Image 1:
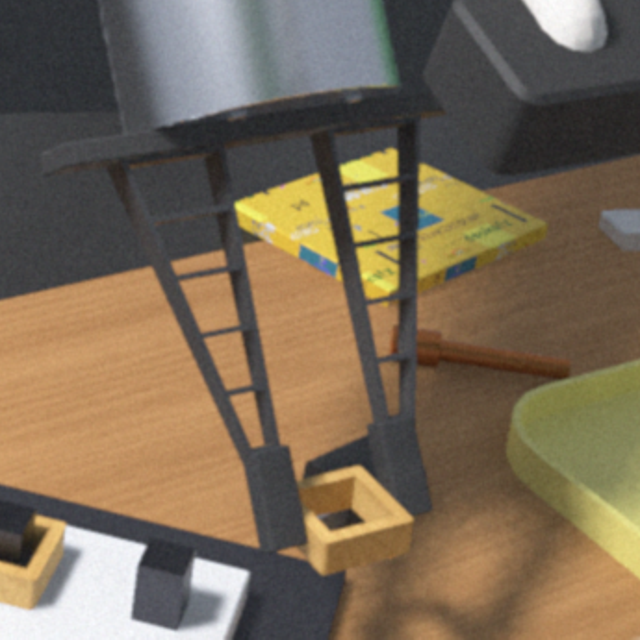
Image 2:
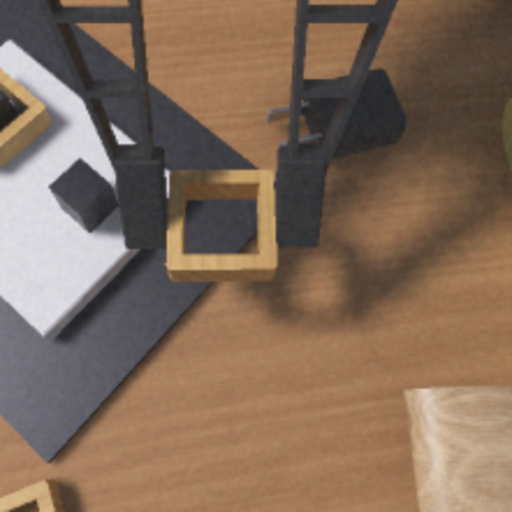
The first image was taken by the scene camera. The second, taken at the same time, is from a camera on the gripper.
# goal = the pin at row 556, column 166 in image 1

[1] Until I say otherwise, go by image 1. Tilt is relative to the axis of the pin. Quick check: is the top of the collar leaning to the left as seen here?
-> Yes.
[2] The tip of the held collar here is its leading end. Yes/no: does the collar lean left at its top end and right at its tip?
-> yes
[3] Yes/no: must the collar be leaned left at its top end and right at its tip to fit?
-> no
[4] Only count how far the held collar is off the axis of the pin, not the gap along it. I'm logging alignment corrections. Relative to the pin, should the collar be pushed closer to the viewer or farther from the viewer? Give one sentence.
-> It should be pushed closer to the viewer.
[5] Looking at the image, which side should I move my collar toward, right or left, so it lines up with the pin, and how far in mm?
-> Left, 42.9 mm
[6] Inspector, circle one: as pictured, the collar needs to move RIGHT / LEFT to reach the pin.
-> Left
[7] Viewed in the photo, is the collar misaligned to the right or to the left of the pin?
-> Right
